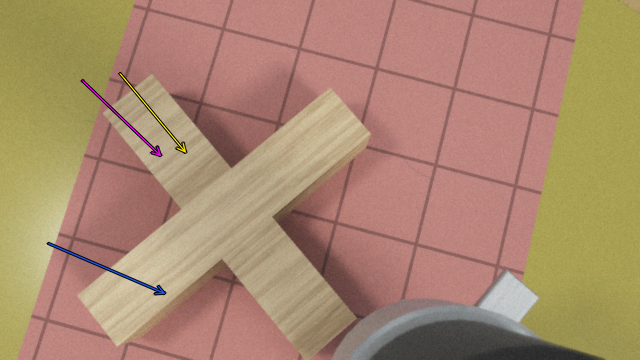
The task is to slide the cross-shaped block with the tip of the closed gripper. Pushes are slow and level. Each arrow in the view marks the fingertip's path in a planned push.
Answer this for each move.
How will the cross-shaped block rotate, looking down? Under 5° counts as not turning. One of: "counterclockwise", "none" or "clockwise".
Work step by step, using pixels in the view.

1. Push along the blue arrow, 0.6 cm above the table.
Center of mass: (232, 216)
Path: (48, 243) to (164, 293)
Looking along the push, its line passes 4.3 cm right of the center of mass.
Pushing on the right turns it counterclockwise.
Answer: counterclockwise
